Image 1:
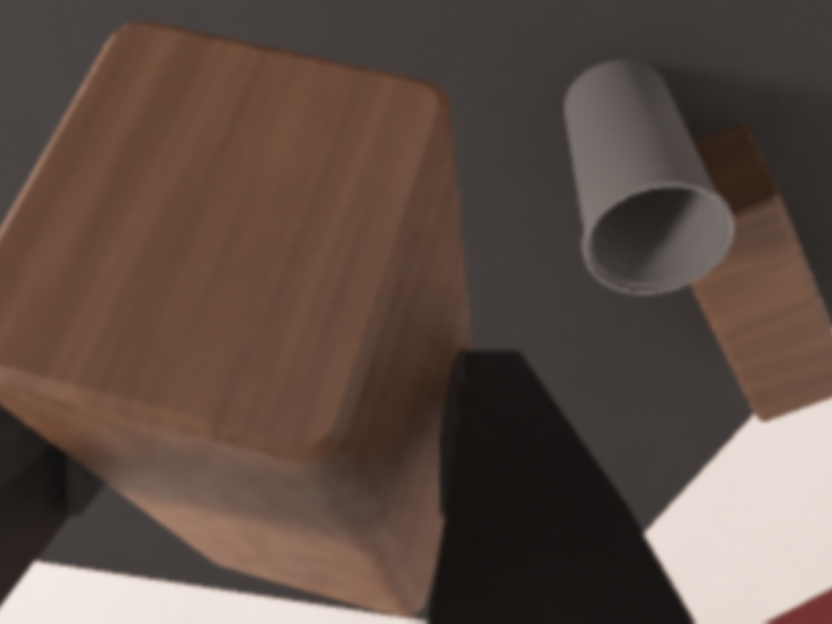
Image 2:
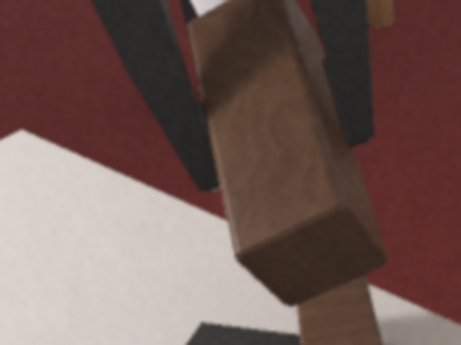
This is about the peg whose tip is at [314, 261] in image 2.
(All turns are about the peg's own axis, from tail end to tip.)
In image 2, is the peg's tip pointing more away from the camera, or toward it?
Toward
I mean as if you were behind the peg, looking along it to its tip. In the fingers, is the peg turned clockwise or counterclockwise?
Clockwise
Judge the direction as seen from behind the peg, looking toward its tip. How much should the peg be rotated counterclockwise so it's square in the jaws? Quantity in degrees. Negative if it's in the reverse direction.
14
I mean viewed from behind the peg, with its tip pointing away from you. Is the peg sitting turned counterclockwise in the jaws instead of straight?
No
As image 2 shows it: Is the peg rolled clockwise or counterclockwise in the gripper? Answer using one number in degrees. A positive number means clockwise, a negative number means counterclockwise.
-14
